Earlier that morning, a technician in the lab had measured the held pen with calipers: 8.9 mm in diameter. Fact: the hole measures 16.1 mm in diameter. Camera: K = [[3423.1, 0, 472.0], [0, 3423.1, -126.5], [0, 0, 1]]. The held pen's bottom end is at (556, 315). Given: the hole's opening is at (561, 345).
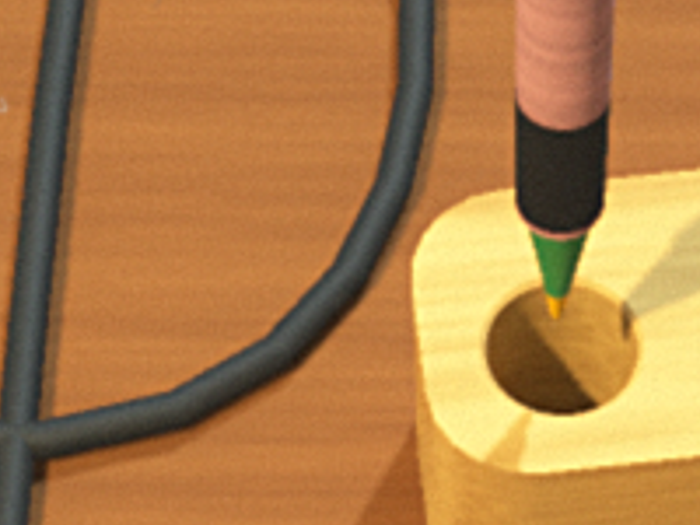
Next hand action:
It's lined up and straight, so push it straight in.
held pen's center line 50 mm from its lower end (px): (565, 21)
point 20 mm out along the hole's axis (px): (565, 240)
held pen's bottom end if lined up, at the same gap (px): (563, 301)
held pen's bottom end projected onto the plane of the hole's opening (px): (555, 359)
